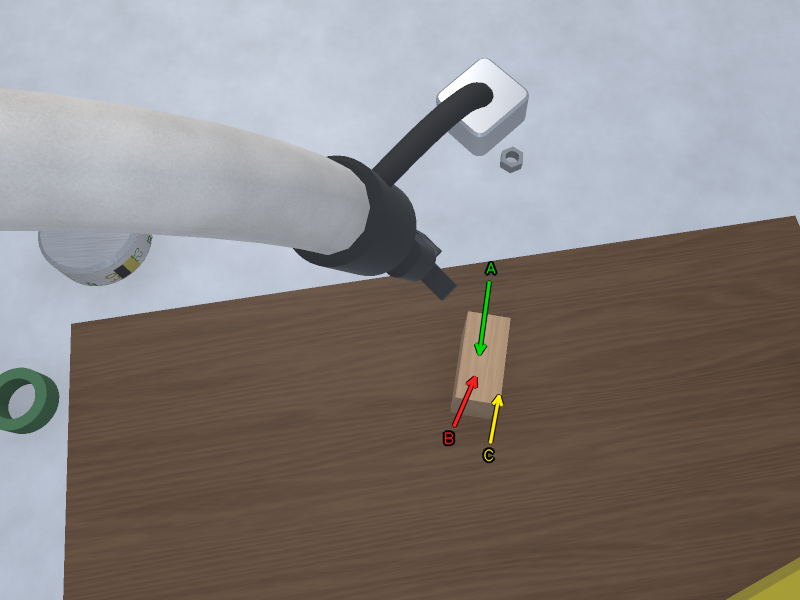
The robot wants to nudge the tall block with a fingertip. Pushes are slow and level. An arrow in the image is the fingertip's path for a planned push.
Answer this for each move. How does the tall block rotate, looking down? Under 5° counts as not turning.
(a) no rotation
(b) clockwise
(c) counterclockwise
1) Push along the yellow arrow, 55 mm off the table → c
